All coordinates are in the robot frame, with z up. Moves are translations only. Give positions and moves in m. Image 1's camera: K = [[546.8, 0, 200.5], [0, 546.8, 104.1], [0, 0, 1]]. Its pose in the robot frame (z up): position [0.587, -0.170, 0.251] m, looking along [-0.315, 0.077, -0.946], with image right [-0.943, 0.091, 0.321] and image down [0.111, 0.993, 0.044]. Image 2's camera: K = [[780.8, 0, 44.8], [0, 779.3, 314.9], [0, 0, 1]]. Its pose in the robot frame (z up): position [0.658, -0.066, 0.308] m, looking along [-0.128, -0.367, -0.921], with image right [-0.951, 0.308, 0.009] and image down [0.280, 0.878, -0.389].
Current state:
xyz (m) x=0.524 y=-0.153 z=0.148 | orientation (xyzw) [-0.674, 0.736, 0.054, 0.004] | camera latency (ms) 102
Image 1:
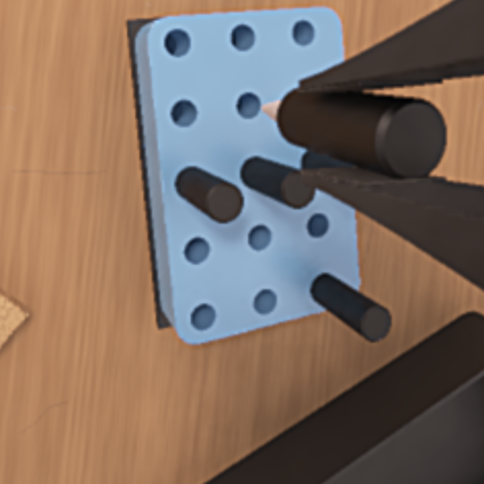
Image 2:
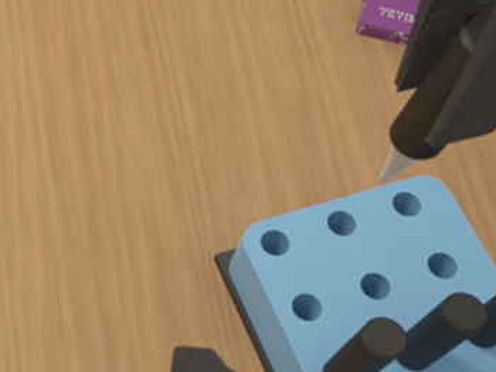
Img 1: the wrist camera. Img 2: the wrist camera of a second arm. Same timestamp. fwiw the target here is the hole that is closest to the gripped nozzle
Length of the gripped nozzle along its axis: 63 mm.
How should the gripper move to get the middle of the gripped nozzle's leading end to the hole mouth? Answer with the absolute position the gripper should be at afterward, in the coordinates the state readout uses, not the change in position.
x=0.524 y=-0.147 z=0.067
